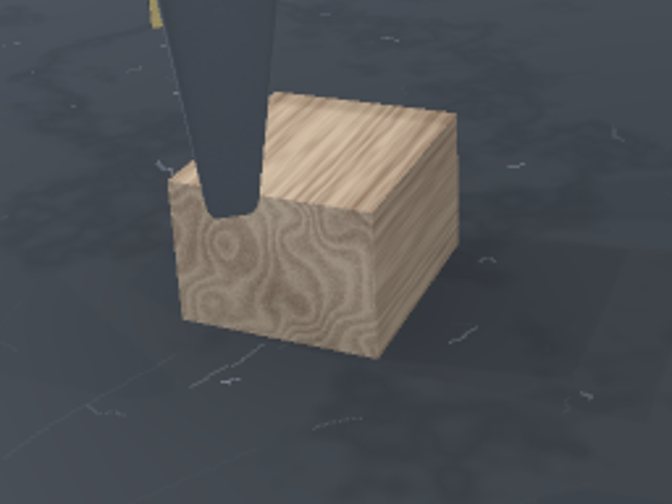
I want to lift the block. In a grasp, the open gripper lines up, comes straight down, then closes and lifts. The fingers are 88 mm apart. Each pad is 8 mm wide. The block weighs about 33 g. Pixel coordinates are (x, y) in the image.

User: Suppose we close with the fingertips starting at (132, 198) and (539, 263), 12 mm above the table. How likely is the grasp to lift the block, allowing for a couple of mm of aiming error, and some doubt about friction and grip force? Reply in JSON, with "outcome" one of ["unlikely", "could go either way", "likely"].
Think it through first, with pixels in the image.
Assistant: Way in: clear.
The fingers overlap it by 18 mm from their tips.
Width at the pads: 40 mm
Once gripped, the pads press on it head-on.
Weight: about 33 g
Center of mass: (322, 214), 0 mm horizontally from the middle of where it's gripped
The pads can hold that.
Answer: {"outcome": "likely"}
